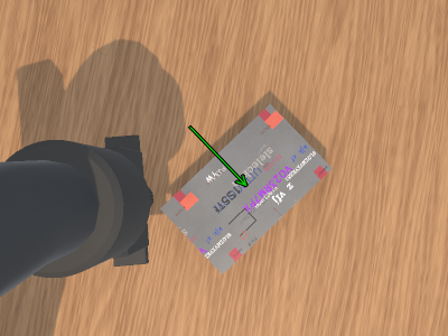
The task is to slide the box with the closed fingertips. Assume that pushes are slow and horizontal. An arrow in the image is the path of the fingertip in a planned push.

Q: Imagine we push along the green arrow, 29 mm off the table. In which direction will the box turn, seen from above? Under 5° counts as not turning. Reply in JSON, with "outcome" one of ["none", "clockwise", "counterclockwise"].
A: {"outcome": "none"}
